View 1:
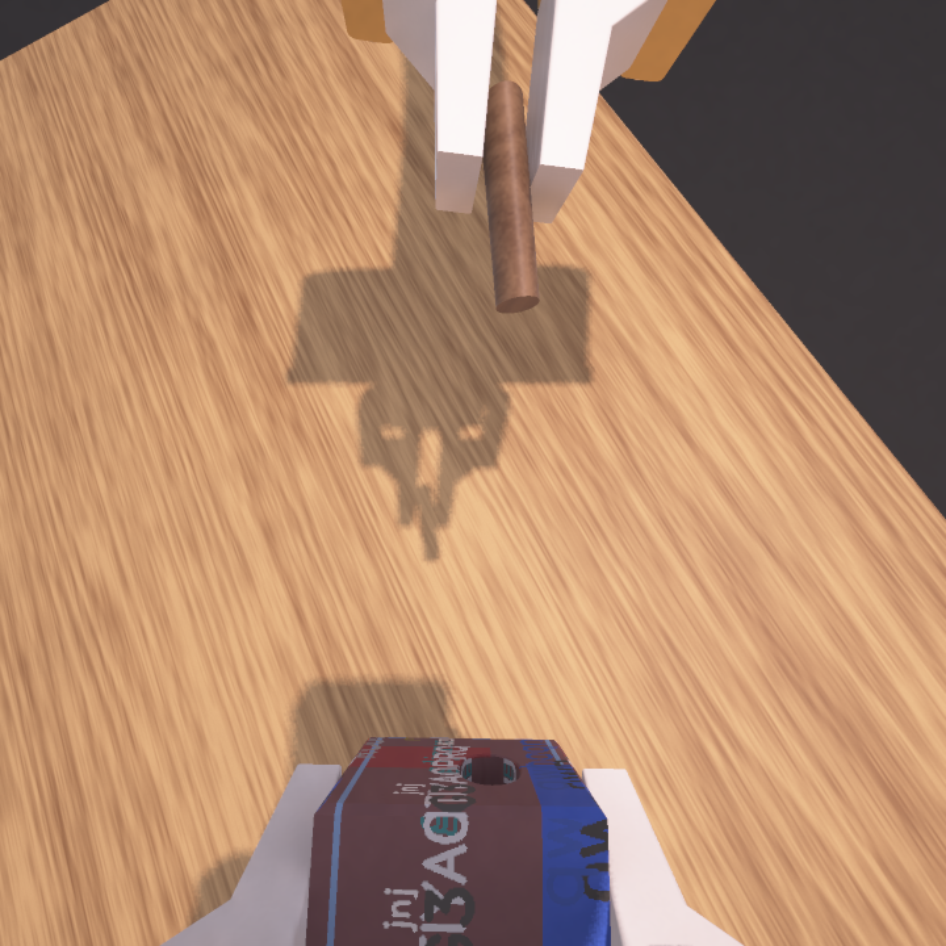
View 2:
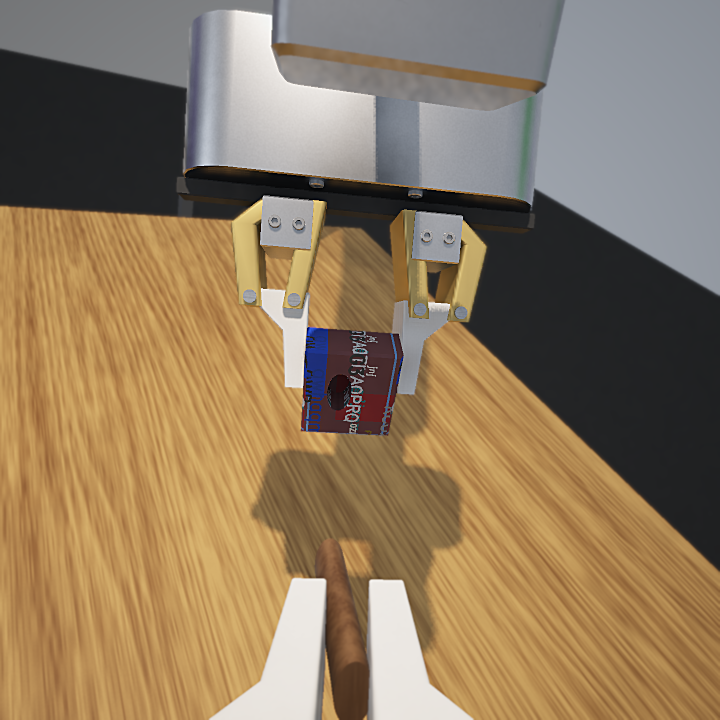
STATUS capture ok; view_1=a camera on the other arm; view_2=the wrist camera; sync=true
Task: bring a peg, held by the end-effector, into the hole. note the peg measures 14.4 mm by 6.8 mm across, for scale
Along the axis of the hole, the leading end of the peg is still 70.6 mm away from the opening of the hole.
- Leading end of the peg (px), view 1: [517, 305]
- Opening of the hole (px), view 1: [489, 768]
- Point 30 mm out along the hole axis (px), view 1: [491, 559]
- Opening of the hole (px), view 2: [339, 393]
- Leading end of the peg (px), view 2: [329, 564]
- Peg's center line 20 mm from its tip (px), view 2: [343, 639]
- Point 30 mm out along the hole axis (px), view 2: [340, 452]
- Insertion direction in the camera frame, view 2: [-0.05, -0.55, 0.83]
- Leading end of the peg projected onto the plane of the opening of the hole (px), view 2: [330, 383]
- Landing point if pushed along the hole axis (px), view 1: [516, 776]

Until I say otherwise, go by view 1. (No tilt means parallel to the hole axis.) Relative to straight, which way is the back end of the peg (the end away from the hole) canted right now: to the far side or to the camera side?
Camera side

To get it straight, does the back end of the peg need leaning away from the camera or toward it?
Away from the camera

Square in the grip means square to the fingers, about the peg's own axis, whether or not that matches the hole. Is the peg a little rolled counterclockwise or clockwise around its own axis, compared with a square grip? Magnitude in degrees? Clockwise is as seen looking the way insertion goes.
0.4° counterclockwise

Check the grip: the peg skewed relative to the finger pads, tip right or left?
Right

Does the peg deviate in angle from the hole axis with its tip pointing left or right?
Right

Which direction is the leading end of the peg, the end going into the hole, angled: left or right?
right

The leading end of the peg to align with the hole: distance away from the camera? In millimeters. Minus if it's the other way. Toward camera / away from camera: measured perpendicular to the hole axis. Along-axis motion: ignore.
3.9

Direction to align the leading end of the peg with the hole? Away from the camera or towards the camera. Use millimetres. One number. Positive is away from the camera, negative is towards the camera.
3.9

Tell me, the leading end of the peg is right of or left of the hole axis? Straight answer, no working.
Right

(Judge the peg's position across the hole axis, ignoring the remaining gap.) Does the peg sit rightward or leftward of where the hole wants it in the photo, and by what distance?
Rightward, 3.8 mm

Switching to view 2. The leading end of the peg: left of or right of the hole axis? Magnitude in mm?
3.1 mm left

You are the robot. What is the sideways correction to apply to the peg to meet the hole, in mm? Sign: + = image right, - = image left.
+3.1 mm
